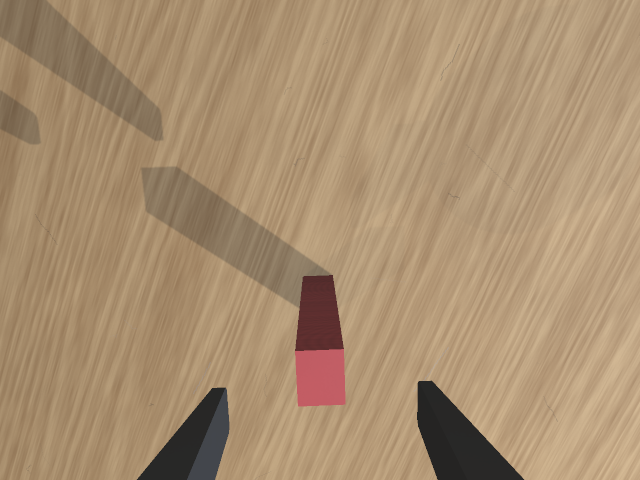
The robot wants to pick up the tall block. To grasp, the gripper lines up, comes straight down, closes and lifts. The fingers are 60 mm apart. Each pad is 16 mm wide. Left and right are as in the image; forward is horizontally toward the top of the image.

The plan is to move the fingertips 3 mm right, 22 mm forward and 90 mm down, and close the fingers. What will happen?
The fingers miss it, and close on air.
